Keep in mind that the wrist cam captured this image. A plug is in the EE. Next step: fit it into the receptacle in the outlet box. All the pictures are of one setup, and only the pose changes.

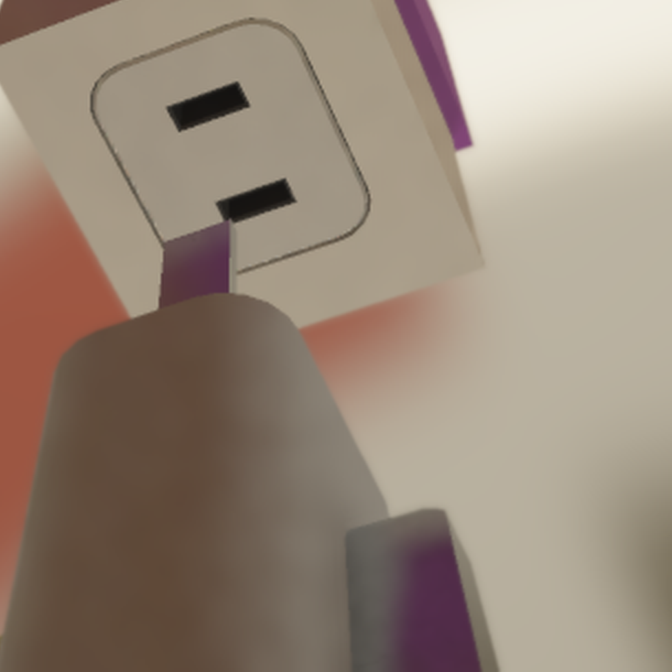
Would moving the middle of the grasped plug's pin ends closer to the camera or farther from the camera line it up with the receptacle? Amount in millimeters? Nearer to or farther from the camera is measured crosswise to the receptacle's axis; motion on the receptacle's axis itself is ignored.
0.0 mm

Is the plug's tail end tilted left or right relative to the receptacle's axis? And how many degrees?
0°

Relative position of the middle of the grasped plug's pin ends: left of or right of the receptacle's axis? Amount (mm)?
0.0 mm

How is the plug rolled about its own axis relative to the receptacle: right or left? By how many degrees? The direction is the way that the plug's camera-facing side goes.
0°

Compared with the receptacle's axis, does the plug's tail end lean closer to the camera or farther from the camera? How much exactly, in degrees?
0°
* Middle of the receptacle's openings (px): (232, 155)
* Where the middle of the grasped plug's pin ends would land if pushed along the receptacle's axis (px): (232, 155)
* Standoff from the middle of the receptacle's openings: 20.9 mm

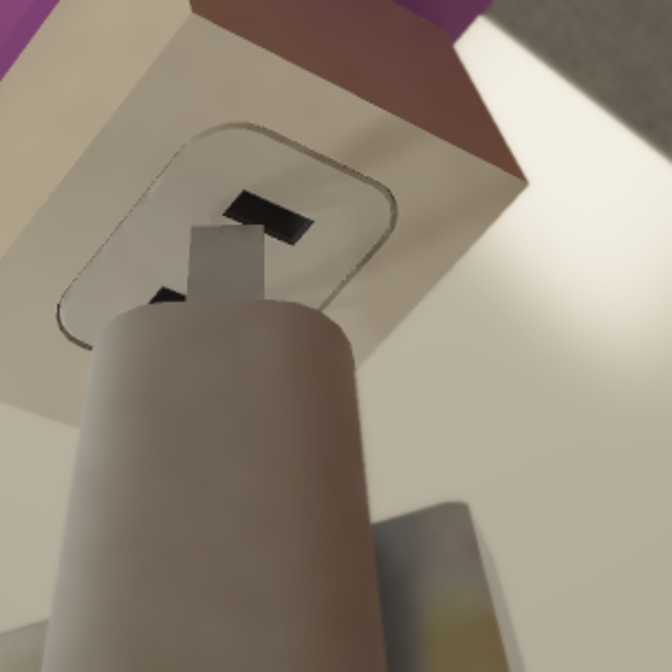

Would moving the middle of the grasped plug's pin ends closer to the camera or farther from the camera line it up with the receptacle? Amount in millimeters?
Closer, 0.3 mm

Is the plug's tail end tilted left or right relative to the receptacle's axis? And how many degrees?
Left, 9°

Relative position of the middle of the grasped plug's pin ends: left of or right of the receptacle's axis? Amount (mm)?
Left, 0.2 mm

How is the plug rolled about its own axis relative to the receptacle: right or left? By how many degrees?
Left, 37°

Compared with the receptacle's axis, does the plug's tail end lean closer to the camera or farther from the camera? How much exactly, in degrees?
Closer, 8°
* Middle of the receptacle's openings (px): (228, 266)
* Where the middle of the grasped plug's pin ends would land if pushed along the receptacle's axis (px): (226, 269)
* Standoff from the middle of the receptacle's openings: 2.4 mm
